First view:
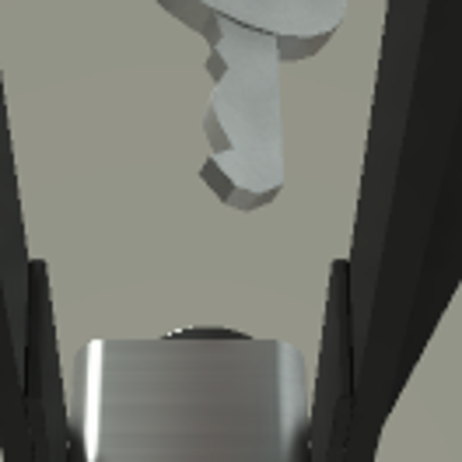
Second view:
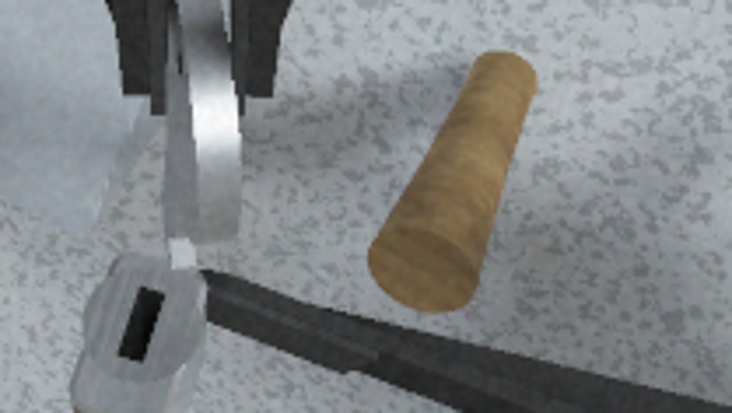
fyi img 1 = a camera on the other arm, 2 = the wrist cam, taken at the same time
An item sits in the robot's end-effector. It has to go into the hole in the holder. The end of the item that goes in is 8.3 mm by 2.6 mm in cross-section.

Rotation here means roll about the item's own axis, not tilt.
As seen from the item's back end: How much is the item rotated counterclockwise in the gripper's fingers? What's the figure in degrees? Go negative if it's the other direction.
9
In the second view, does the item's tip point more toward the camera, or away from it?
away
